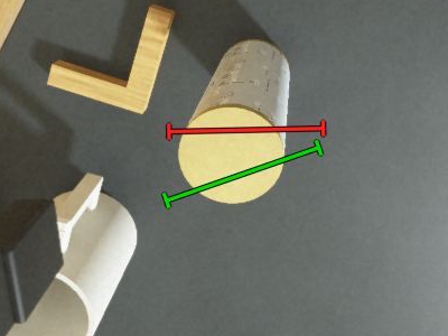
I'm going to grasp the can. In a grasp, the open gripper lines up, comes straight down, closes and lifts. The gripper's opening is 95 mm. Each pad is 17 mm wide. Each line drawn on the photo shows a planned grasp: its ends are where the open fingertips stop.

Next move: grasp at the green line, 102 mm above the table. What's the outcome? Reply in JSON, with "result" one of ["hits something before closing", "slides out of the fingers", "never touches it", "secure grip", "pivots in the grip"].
{"result": "slides out of the fingers"}
